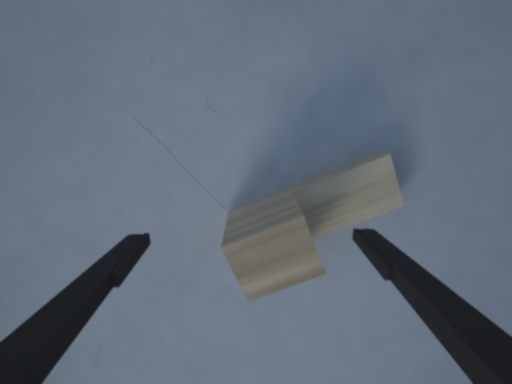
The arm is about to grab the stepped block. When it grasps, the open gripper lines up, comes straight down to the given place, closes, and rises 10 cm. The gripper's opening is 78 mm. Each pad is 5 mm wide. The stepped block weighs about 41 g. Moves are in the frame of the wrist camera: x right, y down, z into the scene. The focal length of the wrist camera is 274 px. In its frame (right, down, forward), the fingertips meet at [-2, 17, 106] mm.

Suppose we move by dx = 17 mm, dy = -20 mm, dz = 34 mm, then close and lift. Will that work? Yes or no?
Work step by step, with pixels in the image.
Open fingertips: [209, 188] and [362, 185]
Their height above the table: 14 mm
Way in: clear.
Between the pads: nothing. They close 2 mm to the side of it.
Answer: No
